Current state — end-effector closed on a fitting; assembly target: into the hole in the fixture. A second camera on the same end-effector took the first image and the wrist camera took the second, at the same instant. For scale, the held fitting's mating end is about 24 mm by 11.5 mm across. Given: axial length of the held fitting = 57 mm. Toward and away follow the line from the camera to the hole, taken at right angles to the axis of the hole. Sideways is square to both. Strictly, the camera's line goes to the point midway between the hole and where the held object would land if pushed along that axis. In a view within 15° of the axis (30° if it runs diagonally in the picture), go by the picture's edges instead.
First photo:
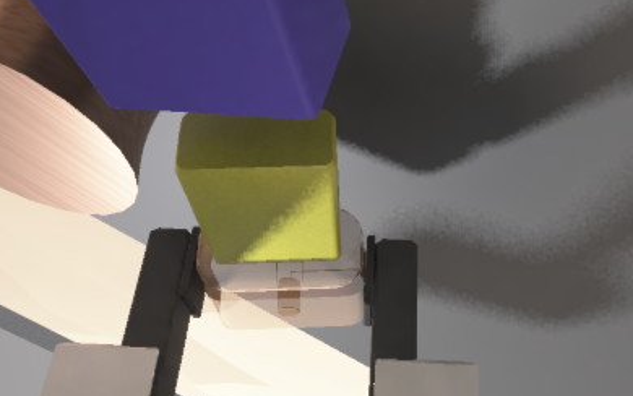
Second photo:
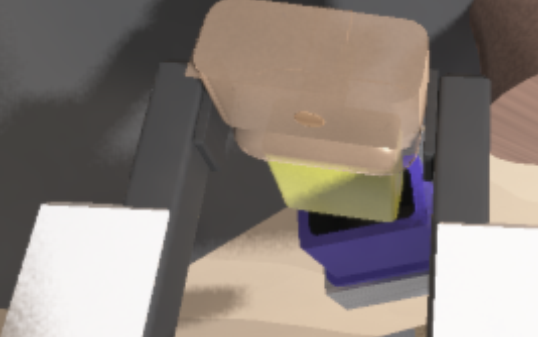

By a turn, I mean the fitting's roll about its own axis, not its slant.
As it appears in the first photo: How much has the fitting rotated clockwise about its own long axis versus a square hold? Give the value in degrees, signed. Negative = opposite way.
-6

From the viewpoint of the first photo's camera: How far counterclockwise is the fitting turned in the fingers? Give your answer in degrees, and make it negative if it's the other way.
6

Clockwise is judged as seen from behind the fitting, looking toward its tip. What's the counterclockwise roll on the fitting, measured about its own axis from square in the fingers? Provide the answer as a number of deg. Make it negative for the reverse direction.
-6

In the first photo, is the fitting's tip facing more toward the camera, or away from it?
Toward
